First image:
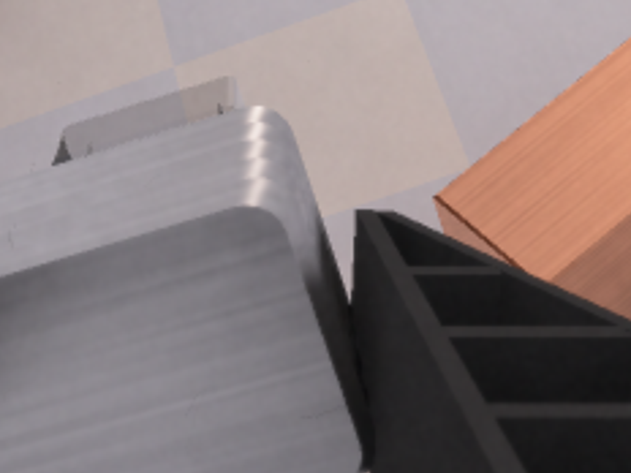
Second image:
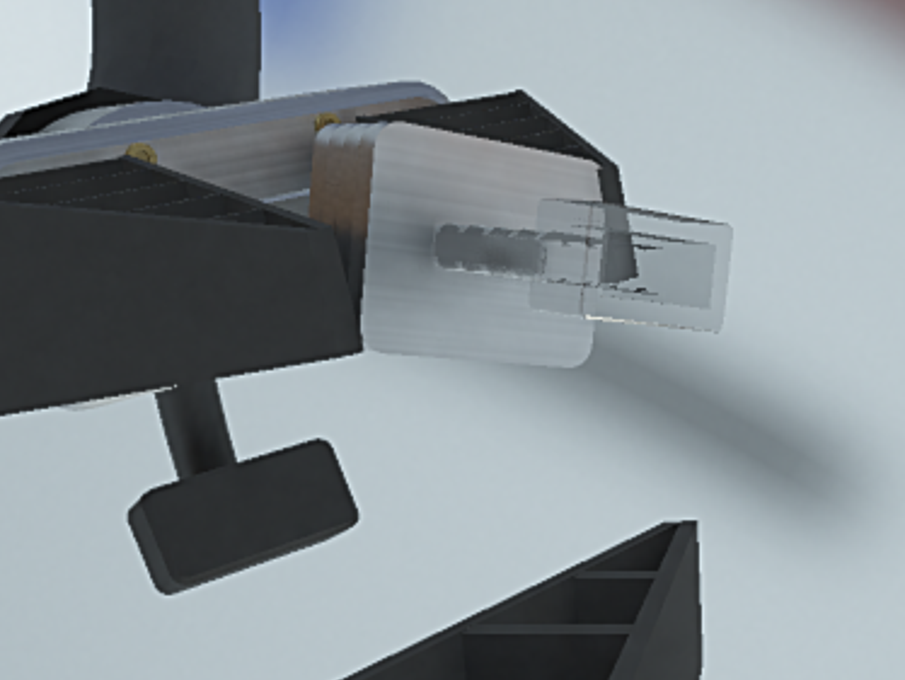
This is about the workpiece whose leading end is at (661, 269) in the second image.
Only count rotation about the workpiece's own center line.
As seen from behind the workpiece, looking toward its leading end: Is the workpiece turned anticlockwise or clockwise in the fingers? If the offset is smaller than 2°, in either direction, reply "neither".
anticlockwise
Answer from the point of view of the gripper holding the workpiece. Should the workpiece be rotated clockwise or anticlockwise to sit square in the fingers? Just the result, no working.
clockwise
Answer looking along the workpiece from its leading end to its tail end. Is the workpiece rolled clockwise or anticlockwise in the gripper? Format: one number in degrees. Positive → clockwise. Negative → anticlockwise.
19
